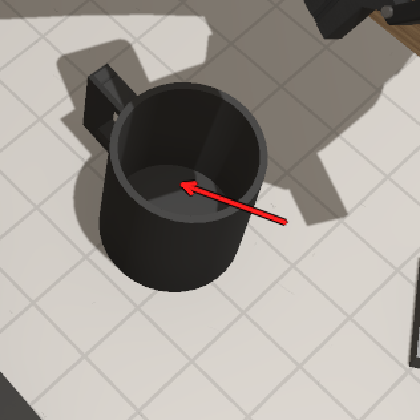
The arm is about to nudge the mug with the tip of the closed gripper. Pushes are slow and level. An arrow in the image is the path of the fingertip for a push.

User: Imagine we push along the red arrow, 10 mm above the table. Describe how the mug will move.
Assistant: It slides, and turns counterclockwise by about 25° (seen from above).
